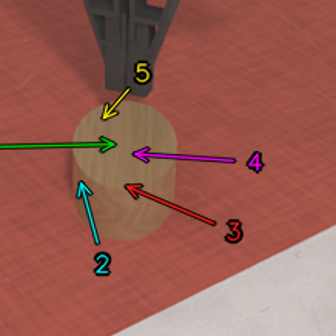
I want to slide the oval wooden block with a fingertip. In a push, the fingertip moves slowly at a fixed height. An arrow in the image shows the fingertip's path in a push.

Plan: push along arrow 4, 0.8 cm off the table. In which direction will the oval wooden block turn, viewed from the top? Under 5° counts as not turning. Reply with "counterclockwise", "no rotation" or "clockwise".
counterclockwise

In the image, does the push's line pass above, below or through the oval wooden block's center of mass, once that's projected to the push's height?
Above it

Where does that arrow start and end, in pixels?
From [233, 160] to [135, 154]
